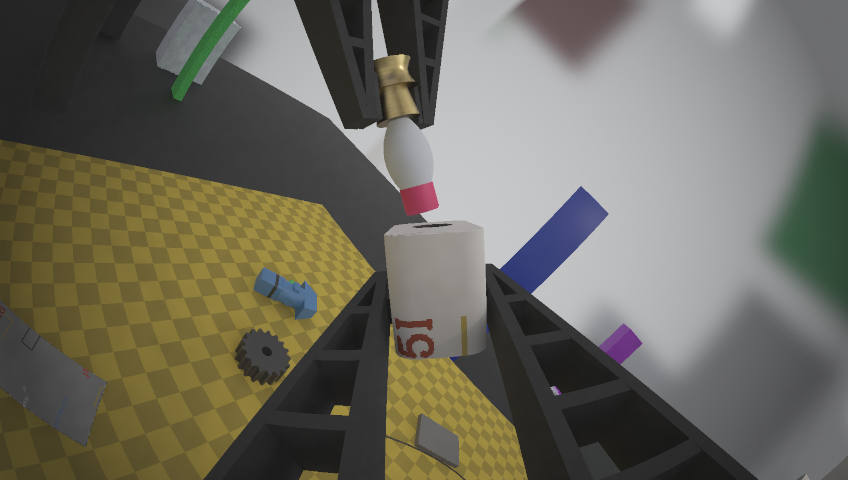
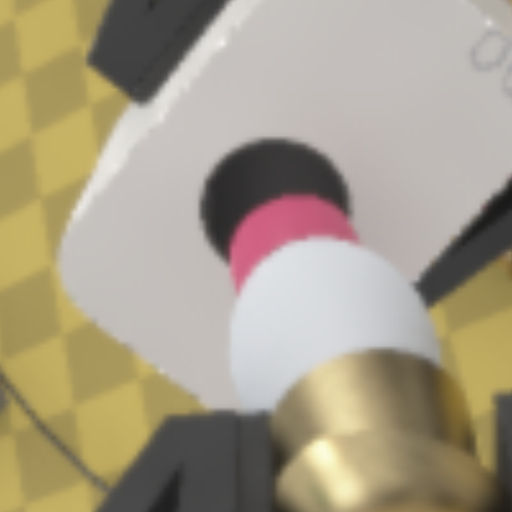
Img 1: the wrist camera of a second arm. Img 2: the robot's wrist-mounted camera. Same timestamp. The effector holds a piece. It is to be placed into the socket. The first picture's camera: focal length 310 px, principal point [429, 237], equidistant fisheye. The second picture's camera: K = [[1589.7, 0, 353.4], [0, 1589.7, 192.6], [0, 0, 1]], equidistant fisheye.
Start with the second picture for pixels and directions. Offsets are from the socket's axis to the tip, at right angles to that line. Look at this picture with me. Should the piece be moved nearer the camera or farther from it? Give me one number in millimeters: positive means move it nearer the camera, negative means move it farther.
+1.9 mm
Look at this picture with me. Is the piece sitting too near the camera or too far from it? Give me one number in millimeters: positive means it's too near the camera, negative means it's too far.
-1.9 mm
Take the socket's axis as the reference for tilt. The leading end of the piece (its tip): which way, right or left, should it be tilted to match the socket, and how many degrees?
Right, 11.7°
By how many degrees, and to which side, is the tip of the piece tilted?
11.7° to the left
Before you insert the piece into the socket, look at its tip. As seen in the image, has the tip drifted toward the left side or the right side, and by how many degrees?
The left side, 11.7 degrees
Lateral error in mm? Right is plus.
1.9 mm
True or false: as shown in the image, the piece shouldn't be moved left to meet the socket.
False
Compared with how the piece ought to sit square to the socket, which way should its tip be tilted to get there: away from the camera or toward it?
Away from the camera
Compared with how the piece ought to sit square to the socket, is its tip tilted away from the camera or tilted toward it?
Toward it
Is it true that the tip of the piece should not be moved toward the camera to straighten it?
Yes
